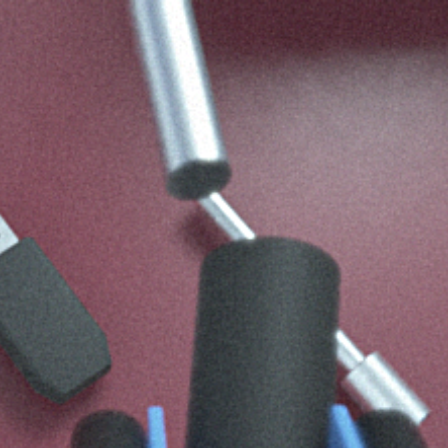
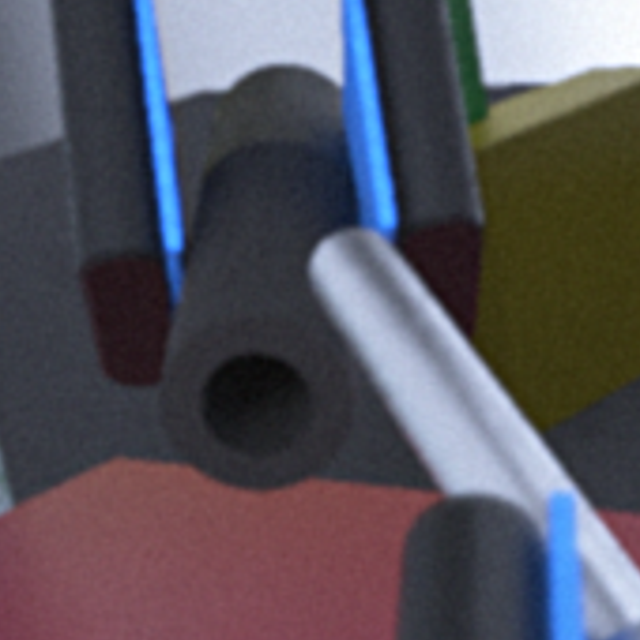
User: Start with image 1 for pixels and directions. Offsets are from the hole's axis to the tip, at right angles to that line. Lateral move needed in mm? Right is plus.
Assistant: 7.0 mm
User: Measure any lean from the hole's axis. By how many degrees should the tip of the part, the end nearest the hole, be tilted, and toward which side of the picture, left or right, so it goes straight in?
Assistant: 15.2° to the left
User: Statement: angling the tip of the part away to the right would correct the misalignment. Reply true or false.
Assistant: false
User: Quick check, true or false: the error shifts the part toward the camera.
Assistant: True
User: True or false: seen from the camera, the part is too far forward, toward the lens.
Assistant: True
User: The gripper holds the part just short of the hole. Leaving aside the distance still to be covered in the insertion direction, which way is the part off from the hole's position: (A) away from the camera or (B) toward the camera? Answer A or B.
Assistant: B
